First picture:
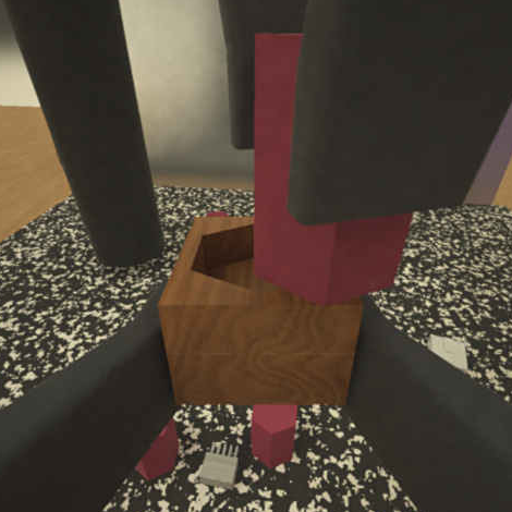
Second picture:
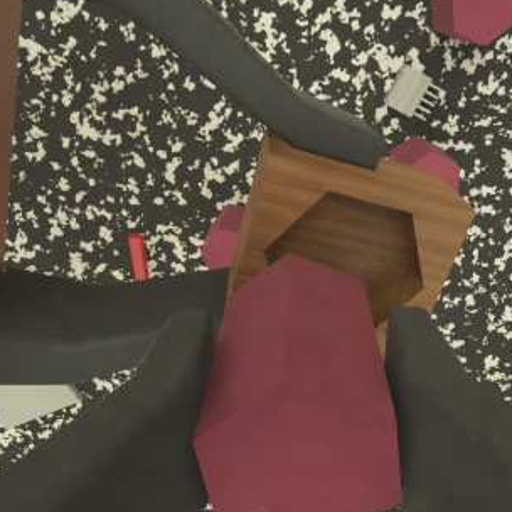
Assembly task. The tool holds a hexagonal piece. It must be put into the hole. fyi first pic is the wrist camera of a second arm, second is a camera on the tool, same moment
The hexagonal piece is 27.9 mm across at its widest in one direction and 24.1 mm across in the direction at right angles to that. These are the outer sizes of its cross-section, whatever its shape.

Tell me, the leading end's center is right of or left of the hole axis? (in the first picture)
right
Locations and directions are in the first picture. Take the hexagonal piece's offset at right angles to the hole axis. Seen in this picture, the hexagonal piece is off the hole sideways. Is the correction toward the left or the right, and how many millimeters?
Toward the left, 12 mm
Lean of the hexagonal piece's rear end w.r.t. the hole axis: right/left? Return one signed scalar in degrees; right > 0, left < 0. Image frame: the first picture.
1
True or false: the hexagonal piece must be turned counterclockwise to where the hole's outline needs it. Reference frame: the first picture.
True
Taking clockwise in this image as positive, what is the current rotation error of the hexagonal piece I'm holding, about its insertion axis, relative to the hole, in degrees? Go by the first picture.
+6°
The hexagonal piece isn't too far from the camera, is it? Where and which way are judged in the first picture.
No, it isn't.
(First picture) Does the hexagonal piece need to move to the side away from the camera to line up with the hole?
Yes
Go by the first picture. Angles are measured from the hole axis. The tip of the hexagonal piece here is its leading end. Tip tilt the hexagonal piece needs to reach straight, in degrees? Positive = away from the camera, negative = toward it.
-4°
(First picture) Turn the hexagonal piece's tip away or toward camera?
toward
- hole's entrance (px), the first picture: (260, 251)
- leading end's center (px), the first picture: (320, 259)
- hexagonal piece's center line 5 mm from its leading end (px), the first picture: (323, 236)
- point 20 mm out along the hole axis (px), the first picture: (260, 151)
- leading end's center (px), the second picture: (300, 321)
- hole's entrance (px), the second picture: (346, 270)
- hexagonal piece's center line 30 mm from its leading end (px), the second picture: (301, 438)
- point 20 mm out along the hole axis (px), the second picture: (366, 330)
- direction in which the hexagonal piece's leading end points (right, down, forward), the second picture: [-0.03, -0.44, 0.90]
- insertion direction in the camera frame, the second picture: [-0.09, -0.44, 0.89]
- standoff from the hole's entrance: 1 mm
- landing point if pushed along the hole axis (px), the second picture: (300, 318)
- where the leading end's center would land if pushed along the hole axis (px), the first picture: (320, 263)
